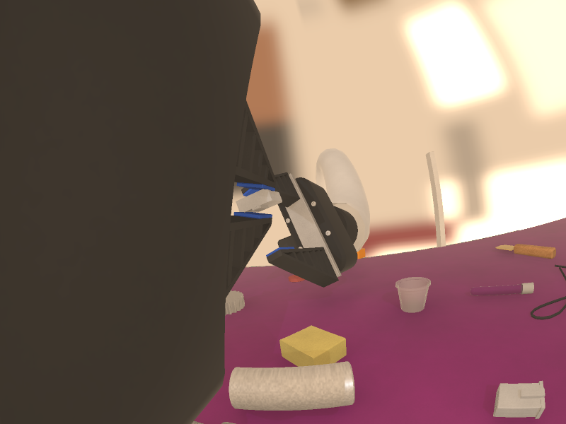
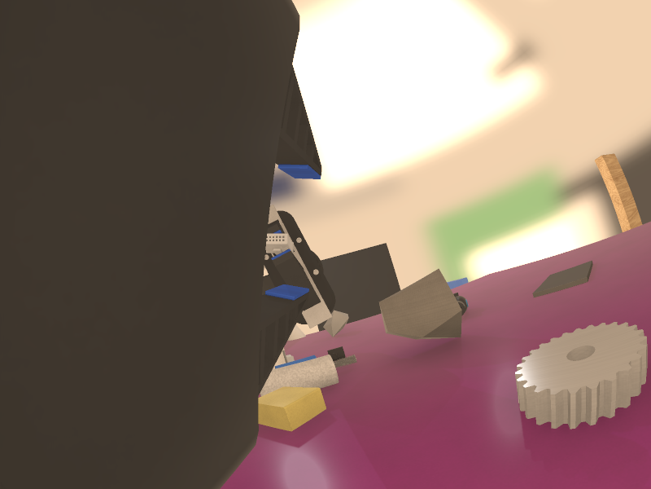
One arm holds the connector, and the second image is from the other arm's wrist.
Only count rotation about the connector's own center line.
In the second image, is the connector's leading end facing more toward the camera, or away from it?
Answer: toward
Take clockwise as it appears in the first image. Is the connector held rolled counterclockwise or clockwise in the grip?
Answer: counterclockwise
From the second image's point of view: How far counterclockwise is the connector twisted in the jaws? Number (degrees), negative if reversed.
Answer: -28
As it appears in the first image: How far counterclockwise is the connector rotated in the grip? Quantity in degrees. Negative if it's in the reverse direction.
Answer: 28
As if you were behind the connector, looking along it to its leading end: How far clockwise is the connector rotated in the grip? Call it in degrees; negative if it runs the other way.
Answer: -28
